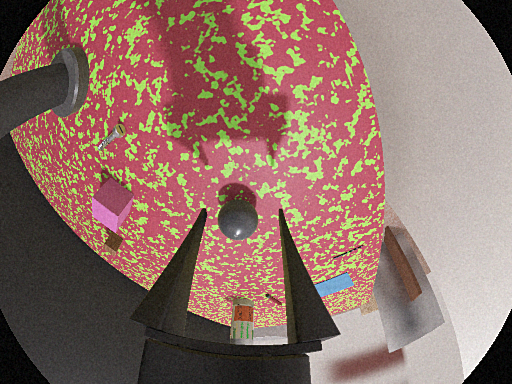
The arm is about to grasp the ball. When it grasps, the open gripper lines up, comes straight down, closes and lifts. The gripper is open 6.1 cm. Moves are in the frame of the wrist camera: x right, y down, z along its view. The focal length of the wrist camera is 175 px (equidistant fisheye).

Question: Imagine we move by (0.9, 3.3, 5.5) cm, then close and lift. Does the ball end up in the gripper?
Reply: No.

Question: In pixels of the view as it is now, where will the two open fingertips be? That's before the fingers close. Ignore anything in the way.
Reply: (227, 234) and (279, 234)
